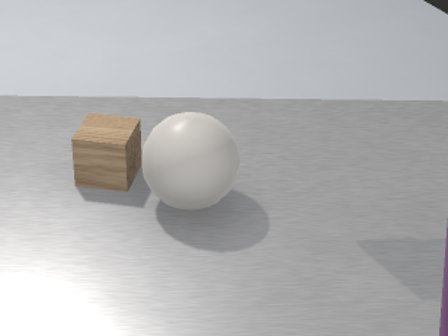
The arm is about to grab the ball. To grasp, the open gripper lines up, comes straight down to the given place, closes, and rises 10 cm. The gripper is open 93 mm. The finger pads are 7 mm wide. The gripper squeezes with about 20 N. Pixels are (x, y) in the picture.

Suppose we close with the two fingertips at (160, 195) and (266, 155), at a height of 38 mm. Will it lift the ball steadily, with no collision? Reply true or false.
false
